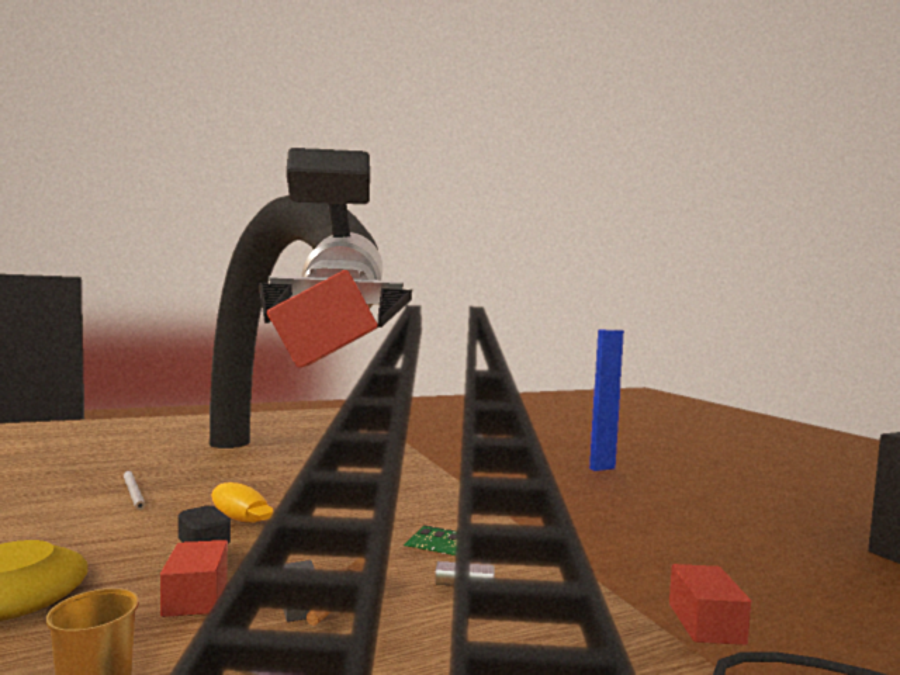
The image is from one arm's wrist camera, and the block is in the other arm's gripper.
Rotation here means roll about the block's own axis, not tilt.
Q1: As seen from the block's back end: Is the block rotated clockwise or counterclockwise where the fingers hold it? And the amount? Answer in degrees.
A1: clockwise, 30.5 degrees
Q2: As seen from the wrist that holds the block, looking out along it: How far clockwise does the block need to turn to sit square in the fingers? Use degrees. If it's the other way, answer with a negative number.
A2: -30.5
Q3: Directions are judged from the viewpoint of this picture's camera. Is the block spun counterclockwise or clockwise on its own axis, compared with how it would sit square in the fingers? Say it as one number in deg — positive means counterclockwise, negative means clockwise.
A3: +30.5
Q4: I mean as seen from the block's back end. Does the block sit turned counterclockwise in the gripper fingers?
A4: no
